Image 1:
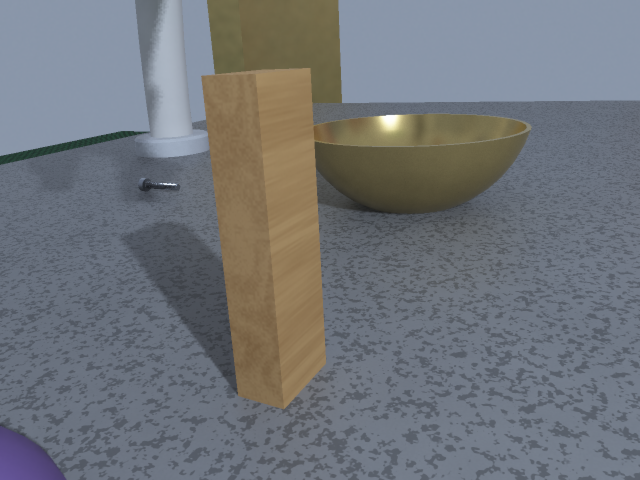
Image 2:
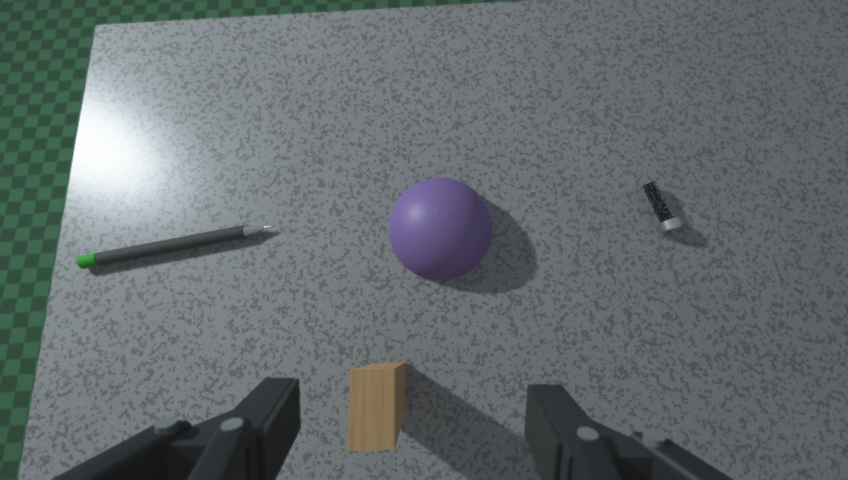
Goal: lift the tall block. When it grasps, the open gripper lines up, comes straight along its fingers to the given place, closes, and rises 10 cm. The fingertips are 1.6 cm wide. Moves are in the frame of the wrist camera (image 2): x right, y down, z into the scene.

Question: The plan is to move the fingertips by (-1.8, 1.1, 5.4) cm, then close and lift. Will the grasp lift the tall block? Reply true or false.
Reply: true

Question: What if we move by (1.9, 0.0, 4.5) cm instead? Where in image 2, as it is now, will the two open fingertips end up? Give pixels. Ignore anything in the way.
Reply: (381, 359) and (545, 363)

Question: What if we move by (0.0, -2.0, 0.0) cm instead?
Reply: (300, 336) and (525, 342)

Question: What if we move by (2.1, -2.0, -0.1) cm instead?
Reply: (371, 335) and (598, 341)

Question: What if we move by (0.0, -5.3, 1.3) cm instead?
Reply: (312, 226) and (515, 231)
